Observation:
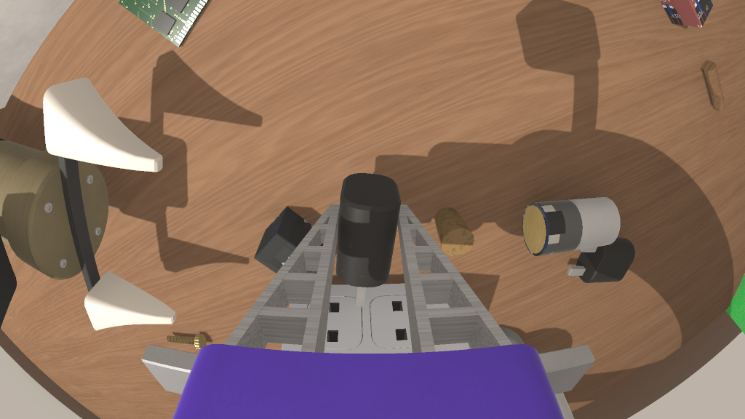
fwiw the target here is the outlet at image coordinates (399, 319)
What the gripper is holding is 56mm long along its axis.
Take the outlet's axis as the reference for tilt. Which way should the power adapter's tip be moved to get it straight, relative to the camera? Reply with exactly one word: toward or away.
away
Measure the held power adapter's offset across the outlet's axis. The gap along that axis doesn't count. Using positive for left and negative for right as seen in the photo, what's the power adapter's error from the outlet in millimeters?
+21.8 mm
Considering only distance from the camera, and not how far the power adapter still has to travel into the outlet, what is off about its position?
It is too close to the camera
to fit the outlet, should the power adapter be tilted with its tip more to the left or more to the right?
right
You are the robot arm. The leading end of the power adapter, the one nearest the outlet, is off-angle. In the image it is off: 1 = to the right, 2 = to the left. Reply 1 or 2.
2
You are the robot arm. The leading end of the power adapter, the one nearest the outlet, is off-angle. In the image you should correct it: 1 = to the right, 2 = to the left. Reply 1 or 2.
1
